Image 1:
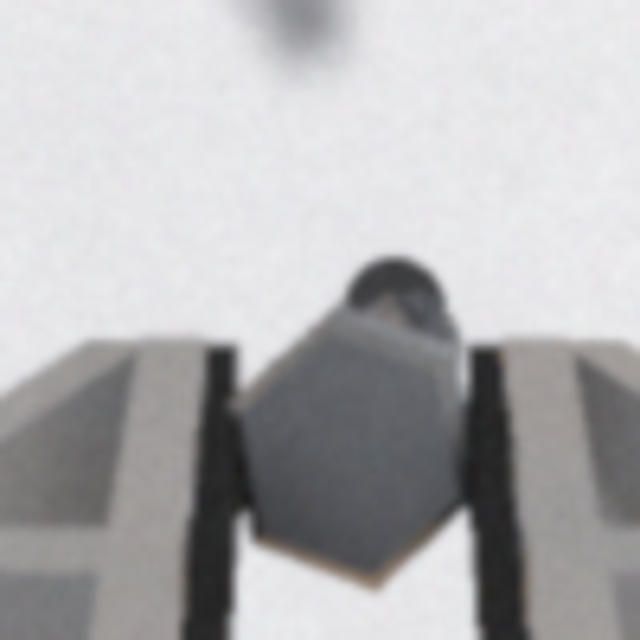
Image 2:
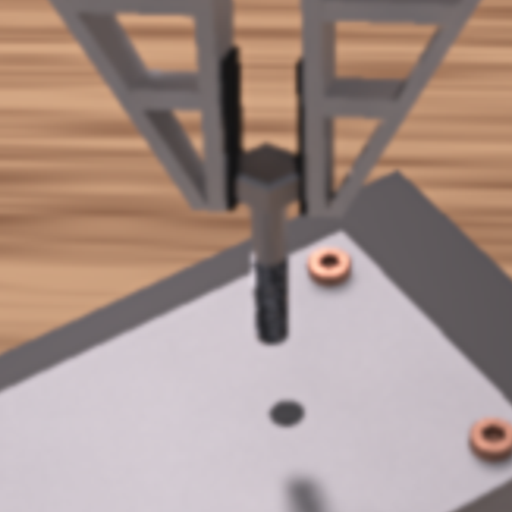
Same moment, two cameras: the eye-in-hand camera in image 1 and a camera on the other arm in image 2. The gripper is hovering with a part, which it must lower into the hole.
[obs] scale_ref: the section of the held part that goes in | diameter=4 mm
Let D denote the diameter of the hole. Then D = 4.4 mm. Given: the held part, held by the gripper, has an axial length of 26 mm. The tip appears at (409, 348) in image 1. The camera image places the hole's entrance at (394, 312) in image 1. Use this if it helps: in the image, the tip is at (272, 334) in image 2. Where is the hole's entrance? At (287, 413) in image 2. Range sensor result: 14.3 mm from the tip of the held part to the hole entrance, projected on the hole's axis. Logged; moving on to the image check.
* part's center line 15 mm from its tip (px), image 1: (378, 402)
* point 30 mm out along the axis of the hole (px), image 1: (379, 445)
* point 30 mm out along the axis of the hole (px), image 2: (270, 227)
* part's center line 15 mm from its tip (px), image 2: (269, 239)
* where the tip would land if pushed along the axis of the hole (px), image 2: (280, 416)
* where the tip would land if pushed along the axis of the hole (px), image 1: (413, 296)
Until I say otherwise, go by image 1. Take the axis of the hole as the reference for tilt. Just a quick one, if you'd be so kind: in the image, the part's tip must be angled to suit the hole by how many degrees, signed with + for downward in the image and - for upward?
-2°
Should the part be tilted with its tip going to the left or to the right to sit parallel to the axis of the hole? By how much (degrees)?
left, 3°
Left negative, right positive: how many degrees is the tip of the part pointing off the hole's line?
3°
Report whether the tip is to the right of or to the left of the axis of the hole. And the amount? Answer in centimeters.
right, 0.08 cm
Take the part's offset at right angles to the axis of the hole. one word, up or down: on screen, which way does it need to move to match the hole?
down
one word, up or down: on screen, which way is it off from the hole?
up
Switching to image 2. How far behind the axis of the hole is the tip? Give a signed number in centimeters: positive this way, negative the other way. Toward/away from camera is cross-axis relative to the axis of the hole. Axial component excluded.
-0.04
